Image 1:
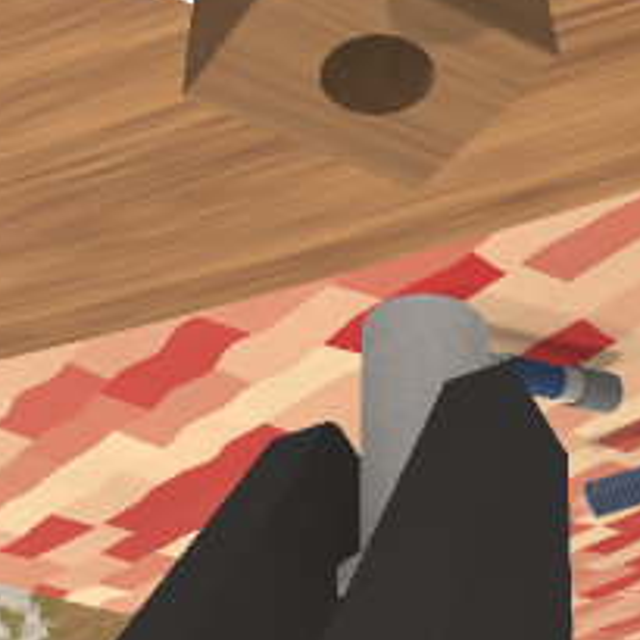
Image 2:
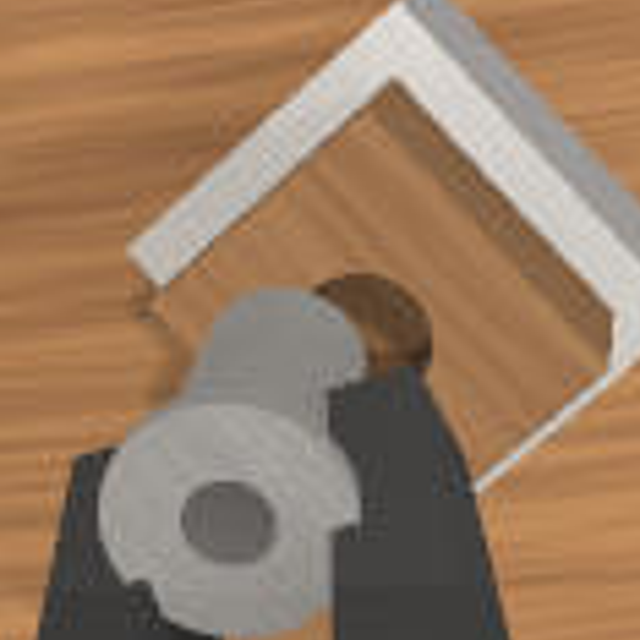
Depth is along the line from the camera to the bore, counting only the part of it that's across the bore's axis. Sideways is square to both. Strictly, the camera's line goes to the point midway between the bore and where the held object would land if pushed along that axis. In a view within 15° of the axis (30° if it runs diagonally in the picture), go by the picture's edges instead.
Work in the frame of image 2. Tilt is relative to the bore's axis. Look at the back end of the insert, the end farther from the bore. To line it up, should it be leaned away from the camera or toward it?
Toward it
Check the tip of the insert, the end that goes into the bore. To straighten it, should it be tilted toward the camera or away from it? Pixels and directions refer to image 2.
Away from it
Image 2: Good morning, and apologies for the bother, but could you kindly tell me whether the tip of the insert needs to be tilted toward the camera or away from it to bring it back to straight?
Away
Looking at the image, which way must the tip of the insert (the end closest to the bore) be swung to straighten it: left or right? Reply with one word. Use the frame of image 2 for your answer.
right
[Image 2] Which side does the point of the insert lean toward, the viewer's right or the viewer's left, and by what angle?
The viewer's left, 5.7°
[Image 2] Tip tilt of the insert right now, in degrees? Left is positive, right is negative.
+5.7°
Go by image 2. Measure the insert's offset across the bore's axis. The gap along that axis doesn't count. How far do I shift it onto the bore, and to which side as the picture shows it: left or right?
4.5 mm to the right
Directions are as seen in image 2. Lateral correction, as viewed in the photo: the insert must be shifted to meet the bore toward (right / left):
Right
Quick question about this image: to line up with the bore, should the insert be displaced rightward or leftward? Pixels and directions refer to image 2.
It should be displaced rightward.
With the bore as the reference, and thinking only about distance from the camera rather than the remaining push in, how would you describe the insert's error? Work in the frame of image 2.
Closer to the camera than the target
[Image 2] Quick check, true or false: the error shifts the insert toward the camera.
True
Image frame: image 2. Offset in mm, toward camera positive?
4.4 mm
